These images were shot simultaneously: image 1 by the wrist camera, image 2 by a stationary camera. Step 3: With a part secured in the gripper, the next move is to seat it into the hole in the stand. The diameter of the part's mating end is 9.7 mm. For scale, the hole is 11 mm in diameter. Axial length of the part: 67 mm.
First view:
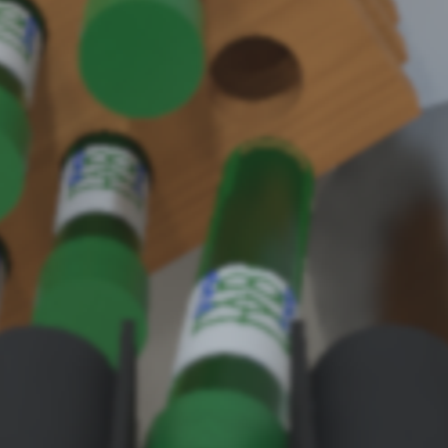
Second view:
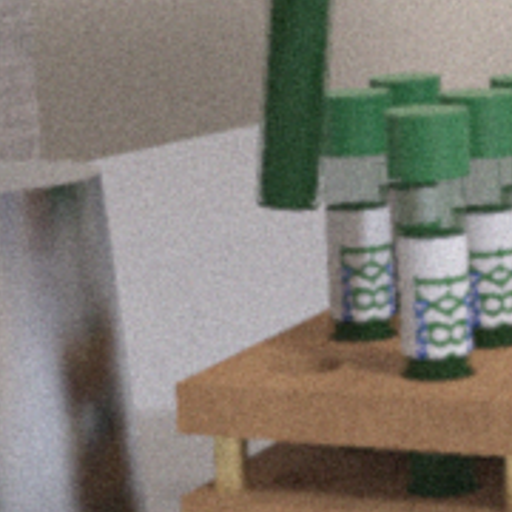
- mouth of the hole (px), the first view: (255, 81)
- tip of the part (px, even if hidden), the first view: (268, 177)
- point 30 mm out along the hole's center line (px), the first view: (261, 196)
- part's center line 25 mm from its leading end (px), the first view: (249, 279)
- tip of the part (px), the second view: (287, 206)
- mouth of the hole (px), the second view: (305, 366)
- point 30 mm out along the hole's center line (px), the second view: (295, 158)
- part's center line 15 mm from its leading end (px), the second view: (294, 102)
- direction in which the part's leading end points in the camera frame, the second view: [-0.06, 1.00, 0.04]
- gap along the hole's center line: 23 mm
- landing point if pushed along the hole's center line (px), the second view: (295, 365)
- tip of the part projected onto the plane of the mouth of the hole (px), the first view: (263, 91)
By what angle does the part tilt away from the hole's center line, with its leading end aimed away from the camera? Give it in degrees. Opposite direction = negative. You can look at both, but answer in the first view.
3
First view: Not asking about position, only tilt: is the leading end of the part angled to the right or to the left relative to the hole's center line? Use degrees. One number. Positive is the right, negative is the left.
5
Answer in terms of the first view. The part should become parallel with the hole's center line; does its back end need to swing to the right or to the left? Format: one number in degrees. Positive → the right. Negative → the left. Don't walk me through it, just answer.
5
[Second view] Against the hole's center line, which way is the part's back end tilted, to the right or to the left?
right
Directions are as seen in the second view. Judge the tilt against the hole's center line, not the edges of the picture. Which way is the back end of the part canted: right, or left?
It's canted right.
